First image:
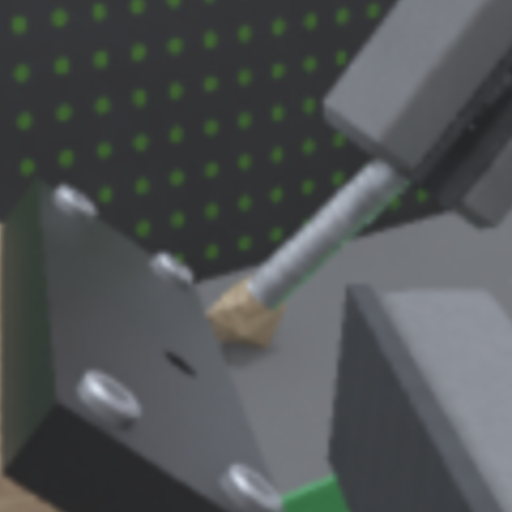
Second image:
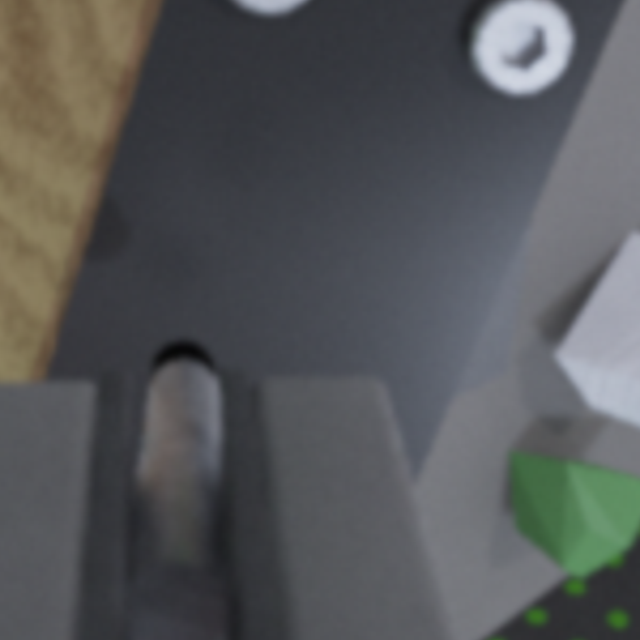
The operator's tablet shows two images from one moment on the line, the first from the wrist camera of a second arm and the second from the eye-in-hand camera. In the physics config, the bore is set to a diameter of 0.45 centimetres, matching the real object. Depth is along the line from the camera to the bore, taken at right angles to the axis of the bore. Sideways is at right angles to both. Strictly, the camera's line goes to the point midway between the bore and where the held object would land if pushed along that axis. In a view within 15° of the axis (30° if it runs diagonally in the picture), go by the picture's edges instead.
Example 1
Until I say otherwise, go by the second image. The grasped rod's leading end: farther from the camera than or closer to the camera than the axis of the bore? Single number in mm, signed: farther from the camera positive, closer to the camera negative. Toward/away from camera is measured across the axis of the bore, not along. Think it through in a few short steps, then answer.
The second image: tip at (184, 394), bore at (182, 369)
The first image: tip at (261, 296), bore at (180, 364)
Let g be the gap along the axis, d the offset away from the second image's camera, and s the offset to the right in the second image
s ≈ 0.1 mm
In the second image it looks 1.6 mm out along the axis: 0.4 g + 0.92 d = 1.6
In the first image it looks 11.1 mm out along the axis: 0.97 g + 0.19 d - 0.15 s = 11.1
Solving: g = 12.2 mm, d = -3.5 mm
So: -3.5
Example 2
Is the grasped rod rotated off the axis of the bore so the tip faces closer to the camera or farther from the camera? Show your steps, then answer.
If it were straight, the grasped rod would be seen about 25° from end-on
It's seen about 15° from end-on
Its rear end leans 25 - 15 = 10° closer to the camera, so its tip points farther from the camera
So: Farther
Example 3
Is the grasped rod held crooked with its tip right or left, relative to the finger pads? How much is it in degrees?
1° right
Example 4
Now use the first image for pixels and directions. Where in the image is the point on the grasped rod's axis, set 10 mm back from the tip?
(328, 232)
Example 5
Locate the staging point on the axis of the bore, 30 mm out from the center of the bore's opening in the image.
(352, 148)
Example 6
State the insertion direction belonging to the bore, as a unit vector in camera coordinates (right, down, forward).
[-0.57, 0.77, 0.29]
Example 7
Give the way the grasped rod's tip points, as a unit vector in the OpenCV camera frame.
[-0.62, 0.66, 0.42]
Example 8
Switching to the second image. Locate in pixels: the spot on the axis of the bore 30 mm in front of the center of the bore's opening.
(189, 603)
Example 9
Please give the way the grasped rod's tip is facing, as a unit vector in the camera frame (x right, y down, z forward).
[0.03, -0.25, 0.97]
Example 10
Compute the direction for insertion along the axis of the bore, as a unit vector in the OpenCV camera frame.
[0.00, -0.41, 0.91]
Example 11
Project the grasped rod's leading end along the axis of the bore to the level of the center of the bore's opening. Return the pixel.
(182, 320)
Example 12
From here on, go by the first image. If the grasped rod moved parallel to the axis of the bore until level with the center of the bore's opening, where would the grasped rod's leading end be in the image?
(192, 381)
